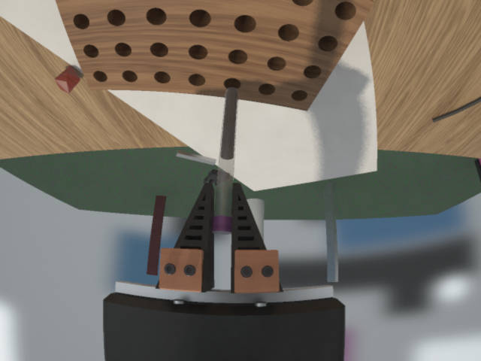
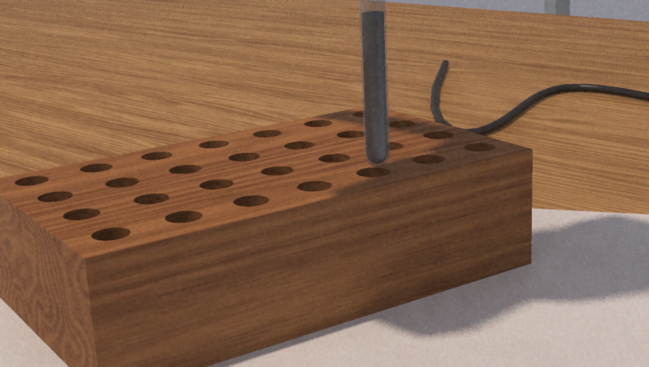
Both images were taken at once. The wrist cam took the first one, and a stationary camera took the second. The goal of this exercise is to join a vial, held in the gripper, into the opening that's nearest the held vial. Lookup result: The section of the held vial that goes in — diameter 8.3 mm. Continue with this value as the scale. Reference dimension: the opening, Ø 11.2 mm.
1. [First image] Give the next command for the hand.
Shift the vial 2 mm closer to the camera. Then push it straight in.
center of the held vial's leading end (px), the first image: [232, 89]
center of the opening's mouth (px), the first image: [232, 84]
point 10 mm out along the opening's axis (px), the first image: [231, 95]
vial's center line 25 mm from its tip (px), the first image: [229, 119]
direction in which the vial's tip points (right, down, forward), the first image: [0.04, -0.92, 0.38]
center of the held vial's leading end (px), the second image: [377, 165]
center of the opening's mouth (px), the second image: [373, 172]
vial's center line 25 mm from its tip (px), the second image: [375, 90]
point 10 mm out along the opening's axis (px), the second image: [372, 142]
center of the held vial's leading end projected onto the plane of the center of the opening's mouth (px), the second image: [377, 173]
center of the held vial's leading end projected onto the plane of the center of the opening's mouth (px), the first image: [232, 86]
